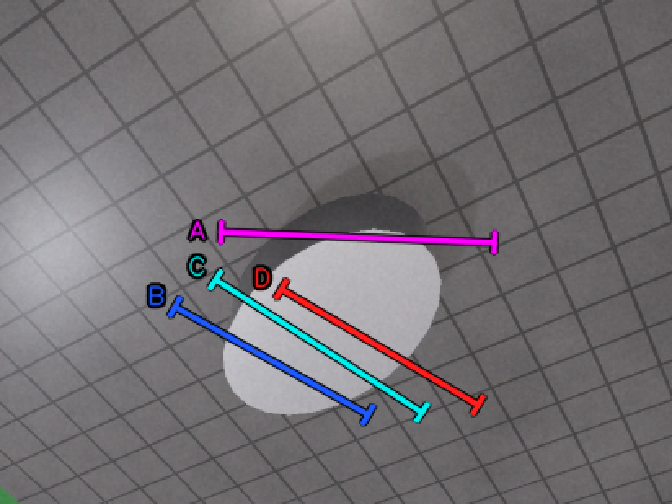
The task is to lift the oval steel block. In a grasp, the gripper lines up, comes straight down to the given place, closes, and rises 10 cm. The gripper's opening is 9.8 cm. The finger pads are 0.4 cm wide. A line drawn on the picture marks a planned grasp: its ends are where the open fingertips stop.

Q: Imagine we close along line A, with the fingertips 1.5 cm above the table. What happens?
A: It slips out as the fingers close.
